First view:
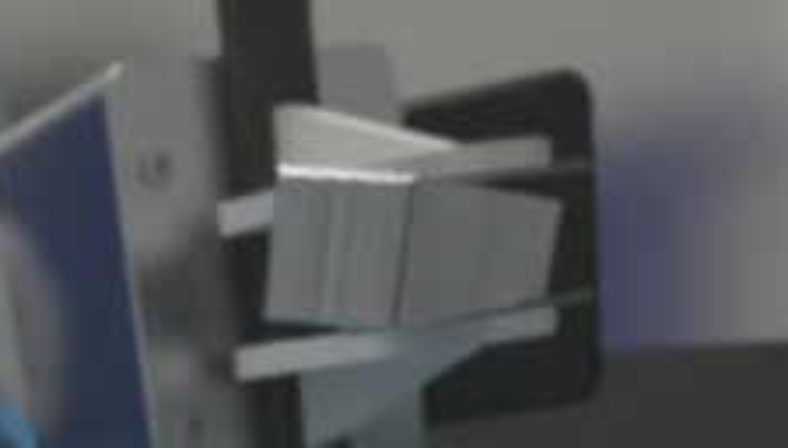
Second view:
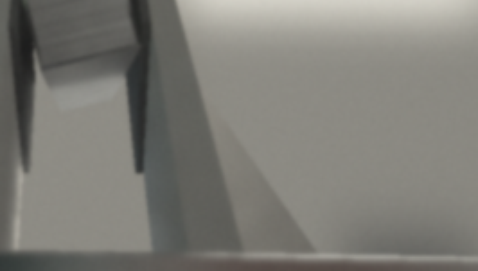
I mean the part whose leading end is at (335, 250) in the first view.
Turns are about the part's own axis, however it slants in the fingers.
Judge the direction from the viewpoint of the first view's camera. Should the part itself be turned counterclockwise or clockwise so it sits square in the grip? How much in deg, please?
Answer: Counterclockwise, 13°
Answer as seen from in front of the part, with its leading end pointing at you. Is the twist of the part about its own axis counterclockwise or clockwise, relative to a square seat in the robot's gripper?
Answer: Clockwise
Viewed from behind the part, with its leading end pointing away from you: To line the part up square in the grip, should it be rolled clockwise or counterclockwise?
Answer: Clockwise
